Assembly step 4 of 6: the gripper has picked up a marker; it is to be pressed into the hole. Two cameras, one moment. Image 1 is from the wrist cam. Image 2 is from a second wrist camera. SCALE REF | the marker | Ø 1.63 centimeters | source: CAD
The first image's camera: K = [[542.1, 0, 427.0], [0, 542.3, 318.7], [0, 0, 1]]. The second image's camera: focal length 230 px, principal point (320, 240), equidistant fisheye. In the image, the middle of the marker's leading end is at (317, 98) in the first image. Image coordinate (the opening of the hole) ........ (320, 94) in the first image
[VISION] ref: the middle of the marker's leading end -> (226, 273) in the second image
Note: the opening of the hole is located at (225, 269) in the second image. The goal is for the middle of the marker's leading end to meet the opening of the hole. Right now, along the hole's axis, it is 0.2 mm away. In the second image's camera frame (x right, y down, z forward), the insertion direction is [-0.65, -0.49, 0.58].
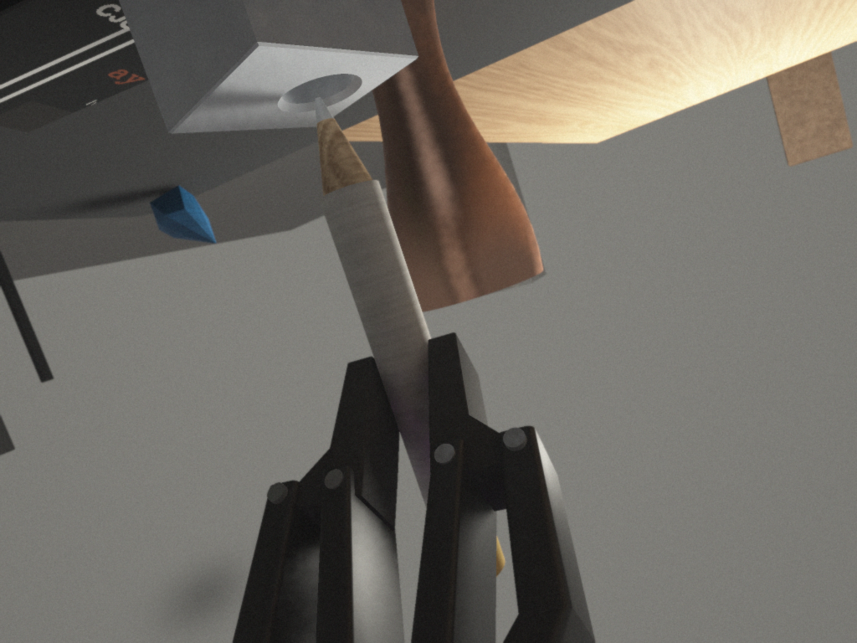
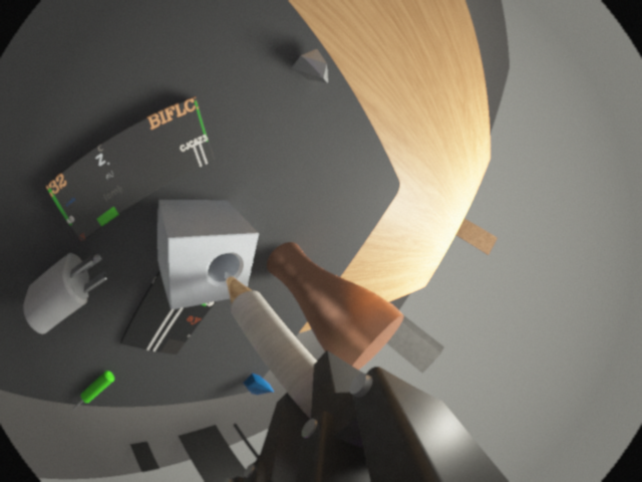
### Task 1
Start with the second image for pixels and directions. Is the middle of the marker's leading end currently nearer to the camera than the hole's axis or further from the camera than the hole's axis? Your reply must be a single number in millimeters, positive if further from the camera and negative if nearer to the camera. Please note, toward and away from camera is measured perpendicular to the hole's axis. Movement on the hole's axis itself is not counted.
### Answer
2.2
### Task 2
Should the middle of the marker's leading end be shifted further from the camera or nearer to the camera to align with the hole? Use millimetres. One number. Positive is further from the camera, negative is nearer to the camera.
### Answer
-2.2
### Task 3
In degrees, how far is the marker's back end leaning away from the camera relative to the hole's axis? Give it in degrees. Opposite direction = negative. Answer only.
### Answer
0
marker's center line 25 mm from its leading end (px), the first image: (349, 192)
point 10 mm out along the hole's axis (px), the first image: (333, 132)
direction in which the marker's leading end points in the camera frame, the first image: [-0.31, -0.94, -0.11]
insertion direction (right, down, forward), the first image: [-0.31, -0.94, -0.11]
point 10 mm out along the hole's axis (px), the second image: (232, 281)
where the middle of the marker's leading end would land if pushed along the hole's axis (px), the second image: (225, 273)
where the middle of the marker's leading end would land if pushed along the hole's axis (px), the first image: (317, 98)
